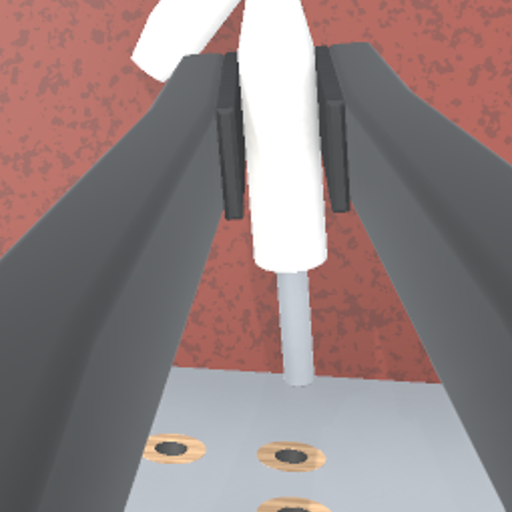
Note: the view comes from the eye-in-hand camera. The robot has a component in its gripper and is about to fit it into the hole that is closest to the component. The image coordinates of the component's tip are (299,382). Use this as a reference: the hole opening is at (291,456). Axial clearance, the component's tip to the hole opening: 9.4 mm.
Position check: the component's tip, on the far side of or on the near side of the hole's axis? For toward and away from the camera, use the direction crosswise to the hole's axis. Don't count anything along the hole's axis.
far side

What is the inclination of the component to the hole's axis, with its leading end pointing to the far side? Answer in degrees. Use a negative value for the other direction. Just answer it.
8

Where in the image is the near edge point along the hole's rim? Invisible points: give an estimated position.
(290,463)

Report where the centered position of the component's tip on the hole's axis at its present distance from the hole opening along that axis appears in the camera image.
(296,389)

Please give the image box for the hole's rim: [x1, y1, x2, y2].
[274, 449, 307, 464]

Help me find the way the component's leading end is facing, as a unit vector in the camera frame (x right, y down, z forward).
[0.08, 0.96, 0.27]

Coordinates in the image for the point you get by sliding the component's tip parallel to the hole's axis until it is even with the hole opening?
(294,448)

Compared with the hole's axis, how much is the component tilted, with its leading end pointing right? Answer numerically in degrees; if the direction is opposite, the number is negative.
7

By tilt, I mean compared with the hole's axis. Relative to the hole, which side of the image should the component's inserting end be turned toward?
Left

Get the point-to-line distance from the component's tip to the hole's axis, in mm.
3
